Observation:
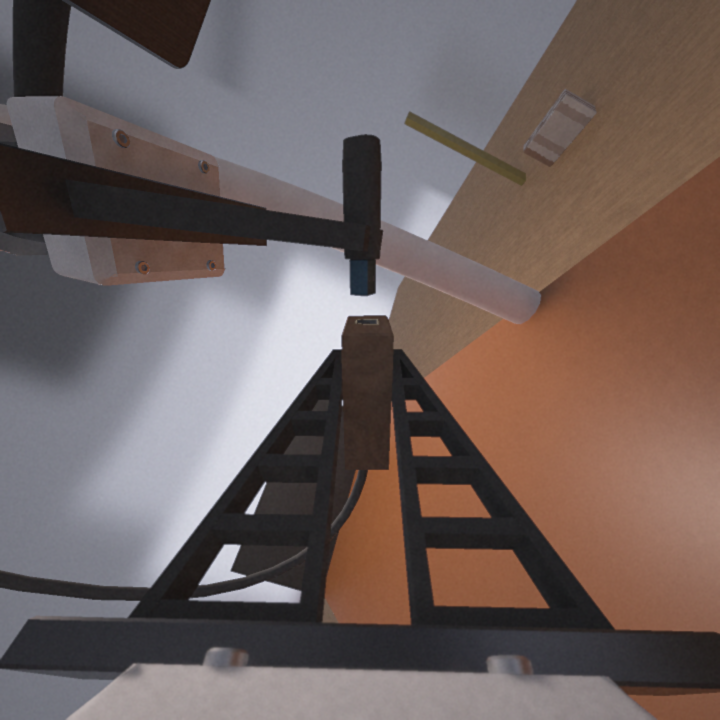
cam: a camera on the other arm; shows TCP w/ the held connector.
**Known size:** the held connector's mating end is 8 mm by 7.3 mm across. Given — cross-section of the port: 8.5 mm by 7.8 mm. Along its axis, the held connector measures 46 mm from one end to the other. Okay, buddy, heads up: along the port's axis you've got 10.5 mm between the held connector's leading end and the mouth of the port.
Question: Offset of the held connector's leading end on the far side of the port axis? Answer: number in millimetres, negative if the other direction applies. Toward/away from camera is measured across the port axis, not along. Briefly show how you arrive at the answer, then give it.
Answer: Leading end at (362, 294), port at (366, 321)
Gap along the axis ≈ 10.5 mm
Pushed straight in, it lands at (362, 323)
Its miss has a component of 1.8 px nearer to the camera
Scale that way ≈ 0.57 px/mm
Offset = 1.8 / 0.57 = 3.2 mm
=> -3.2
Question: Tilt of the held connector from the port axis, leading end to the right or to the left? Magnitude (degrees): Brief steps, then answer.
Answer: Leading end at (362, 294)
30 mm back along its center line: (362, 200)
If it were straight, that would be at (362, 200)
The difference has a component of 0.0 px to the left
At about 3.08 px/mm, that's 0.0 / 3.08 = 0.0 mm
Its rear end leans asin(0.0 / 30) = 0° that way
=> 0°
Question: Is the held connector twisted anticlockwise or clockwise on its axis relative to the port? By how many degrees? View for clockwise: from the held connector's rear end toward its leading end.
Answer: 23° clockwise
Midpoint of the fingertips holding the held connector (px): (373, 240)
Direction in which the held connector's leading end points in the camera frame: [0.01, 0.93, 0.36]
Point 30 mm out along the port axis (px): (367, 236)
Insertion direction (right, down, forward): [0.01, 0.93, 0.36]
